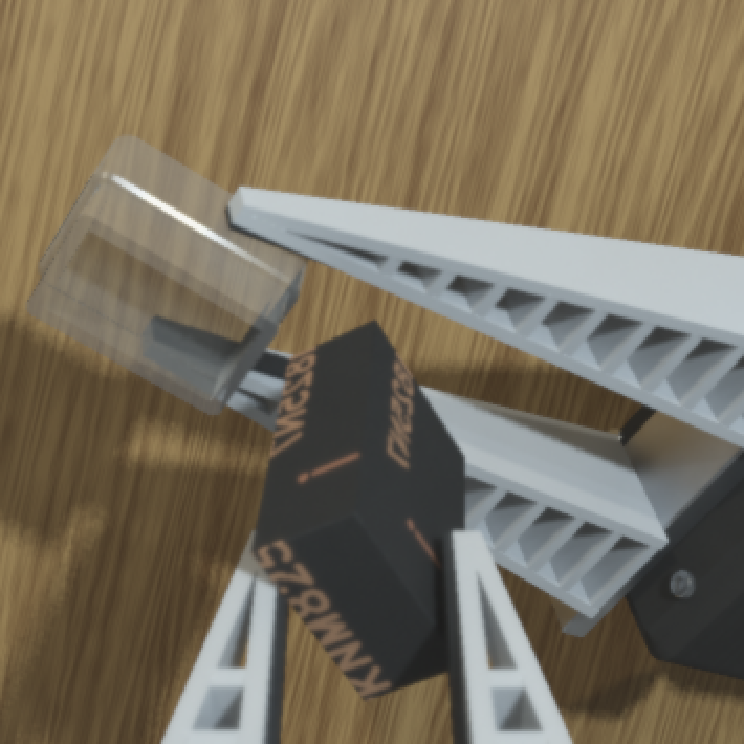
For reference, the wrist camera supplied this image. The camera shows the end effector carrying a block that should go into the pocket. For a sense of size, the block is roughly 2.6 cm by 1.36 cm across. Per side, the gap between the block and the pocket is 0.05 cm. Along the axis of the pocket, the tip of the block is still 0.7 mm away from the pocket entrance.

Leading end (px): [379, 406]
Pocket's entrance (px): [151, 318]
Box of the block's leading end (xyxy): [289, 318, 465, 489]
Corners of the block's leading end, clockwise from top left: [289, 356], [375, 318], [465, 455], [382, 489]
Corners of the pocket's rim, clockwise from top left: [88, 230], [261, 330], [210, 401], [42, 306]
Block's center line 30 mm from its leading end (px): [365, 554]
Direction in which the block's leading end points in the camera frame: [0.06, -0.48, 0.88]
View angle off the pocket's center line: 34°
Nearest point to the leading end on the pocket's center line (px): [150, 321]
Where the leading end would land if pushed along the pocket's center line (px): [379, 404]
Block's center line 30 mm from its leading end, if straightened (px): [358, 550]

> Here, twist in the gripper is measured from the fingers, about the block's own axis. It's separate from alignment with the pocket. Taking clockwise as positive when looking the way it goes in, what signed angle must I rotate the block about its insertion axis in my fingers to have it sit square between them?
30°

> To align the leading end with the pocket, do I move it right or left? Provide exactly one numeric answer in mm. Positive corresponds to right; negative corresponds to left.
-33.8

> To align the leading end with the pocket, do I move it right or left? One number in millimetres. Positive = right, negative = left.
-33.8

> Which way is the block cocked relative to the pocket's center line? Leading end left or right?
Left

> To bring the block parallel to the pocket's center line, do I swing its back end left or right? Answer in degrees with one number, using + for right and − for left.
-2

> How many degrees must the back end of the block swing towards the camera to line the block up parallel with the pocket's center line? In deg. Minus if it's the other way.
1

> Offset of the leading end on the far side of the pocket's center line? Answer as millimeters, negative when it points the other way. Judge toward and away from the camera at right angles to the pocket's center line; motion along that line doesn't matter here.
3.4

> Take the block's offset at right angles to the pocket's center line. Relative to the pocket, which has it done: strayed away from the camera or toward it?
away

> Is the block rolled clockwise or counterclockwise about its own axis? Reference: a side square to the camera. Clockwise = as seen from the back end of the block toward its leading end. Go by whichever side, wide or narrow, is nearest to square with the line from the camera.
Counterclockwise

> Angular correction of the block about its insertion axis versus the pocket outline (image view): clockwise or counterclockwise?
counterclockwise

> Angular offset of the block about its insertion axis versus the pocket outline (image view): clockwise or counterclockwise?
clockwise
